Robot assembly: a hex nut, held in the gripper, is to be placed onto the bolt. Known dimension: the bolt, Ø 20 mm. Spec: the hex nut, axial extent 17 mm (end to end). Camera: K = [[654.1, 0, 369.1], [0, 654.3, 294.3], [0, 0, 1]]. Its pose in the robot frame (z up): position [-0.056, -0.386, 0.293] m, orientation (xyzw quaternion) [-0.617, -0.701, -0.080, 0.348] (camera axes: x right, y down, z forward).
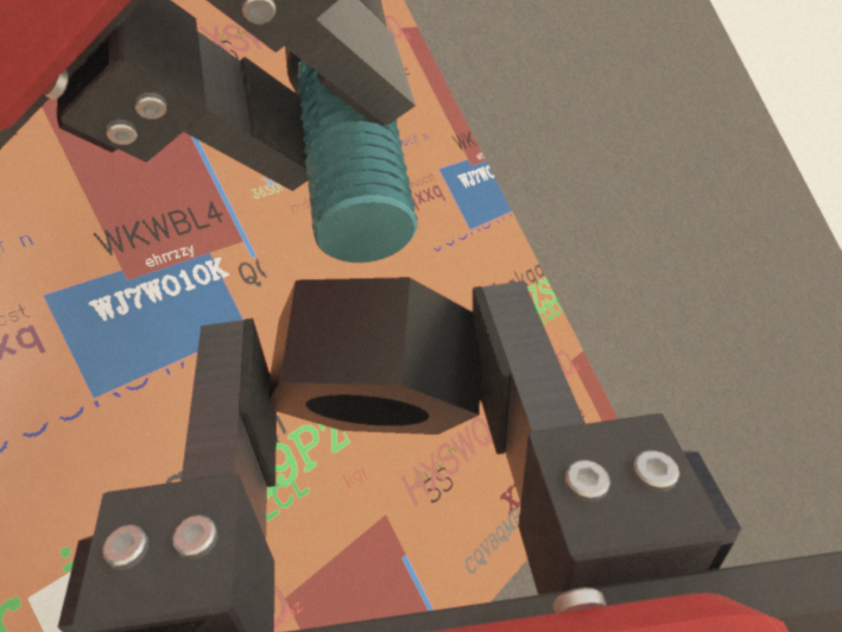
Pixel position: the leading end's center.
(376, 316)
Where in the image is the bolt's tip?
(366, 234)
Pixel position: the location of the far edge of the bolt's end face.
(370, 262)
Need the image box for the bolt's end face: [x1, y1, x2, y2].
[317, 202, 414, 263]
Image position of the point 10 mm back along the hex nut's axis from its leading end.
(371, 371)
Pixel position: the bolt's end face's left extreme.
(317, 241)
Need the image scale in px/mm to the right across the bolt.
5.4
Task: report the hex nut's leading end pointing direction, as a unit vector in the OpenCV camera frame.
[0.09, -0.91, 0.40]
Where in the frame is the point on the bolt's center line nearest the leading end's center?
(377, 308)
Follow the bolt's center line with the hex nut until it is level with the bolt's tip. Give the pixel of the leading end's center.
(365, 243)
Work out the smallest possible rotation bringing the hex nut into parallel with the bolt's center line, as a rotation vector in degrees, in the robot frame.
[-1, -15, 5]
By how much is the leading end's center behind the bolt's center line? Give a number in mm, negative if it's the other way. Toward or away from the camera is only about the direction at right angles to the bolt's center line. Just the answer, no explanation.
+2.8
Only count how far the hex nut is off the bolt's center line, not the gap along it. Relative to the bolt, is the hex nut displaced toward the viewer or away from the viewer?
Away from the viewer
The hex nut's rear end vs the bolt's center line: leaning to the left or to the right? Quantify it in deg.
13° left
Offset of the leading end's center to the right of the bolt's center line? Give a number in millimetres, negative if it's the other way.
-0.4
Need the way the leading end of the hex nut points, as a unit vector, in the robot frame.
[-1.00, 0.08, 0.05]
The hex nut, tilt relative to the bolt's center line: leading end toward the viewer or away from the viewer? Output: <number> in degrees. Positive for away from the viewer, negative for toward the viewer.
-8
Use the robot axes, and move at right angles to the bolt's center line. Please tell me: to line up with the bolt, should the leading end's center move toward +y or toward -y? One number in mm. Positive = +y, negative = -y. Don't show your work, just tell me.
-1.5
